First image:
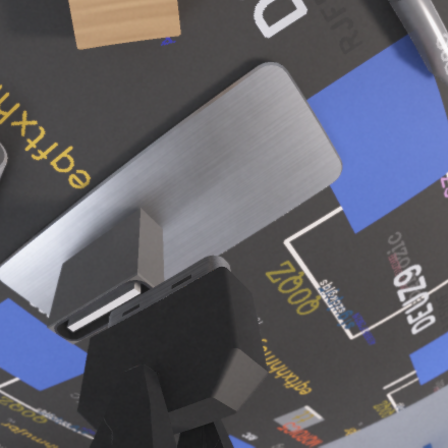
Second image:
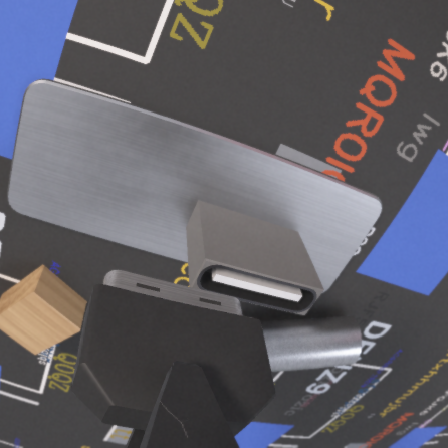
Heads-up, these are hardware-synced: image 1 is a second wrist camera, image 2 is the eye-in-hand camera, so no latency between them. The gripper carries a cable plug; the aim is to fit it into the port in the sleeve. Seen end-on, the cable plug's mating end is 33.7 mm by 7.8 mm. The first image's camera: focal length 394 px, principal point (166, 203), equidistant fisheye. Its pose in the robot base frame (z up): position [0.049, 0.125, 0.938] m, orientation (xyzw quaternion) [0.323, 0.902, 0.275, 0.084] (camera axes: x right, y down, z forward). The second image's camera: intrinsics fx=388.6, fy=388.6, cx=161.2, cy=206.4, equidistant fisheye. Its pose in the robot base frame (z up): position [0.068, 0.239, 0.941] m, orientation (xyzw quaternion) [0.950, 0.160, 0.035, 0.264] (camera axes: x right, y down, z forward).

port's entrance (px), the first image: (101, 313)
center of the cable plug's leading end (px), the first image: (166, 294)
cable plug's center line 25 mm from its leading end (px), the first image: (165, 386)
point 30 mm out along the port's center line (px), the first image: (90, 409)
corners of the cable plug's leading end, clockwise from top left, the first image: (104, 314), (215, 249), (235, 270), (126, 330)
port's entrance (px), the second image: (260, 291)
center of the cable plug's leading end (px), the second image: (173, 294)
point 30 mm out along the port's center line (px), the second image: (282, 384)
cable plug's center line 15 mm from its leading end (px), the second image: (174, 345)
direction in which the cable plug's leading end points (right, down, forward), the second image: [0.01, -0.54, 0.84]
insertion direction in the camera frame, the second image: [0.02, -0.51, 0.86]
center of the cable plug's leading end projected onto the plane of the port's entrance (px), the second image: (173, 273)
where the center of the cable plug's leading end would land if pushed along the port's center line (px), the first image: (165, 271)
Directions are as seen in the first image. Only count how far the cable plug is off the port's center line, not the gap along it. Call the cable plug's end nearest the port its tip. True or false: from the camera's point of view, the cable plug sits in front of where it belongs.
True
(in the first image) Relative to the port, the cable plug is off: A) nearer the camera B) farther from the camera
A
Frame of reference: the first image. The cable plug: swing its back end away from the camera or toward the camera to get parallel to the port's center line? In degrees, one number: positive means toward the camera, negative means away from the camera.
0
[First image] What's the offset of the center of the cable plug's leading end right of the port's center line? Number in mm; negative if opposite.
16
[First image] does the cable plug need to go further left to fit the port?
yes
